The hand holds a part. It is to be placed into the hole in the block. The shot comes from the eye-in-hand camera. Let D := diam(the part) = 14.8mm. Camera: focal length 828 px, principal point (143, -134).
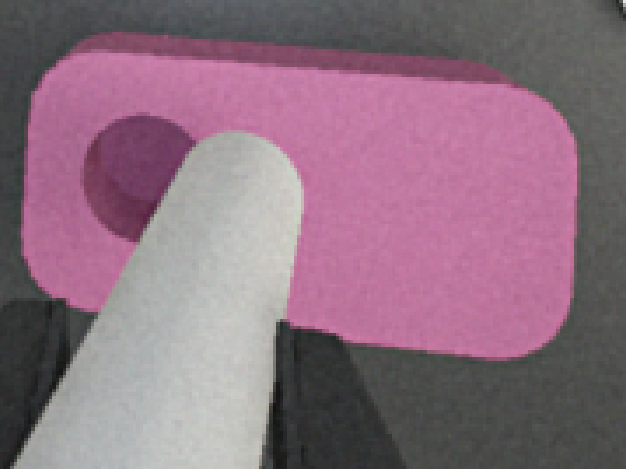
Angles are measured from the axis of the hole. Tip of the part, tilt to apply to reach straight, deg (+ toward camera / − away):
-5.4°

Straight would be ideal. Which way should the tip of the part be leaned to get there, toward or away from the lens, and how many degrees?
Away from the lens, 5.4°

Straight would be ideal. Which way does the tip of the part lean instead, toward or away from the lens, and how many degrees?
Toward the lens, 5.4°

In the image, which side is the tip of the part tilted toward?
Right

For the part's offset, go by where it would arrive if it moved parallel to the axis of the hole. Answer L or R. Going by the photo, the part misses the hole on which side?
R

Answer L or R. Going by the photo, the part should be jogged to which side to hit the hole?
L

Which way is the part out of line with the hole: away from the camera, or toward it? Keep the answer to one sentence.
It is out of line toward the camera.

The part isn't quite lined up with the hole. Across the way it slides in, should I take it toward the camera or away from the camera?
away

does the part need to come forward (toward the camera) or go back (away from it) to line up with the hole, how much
back, 3.7 mm
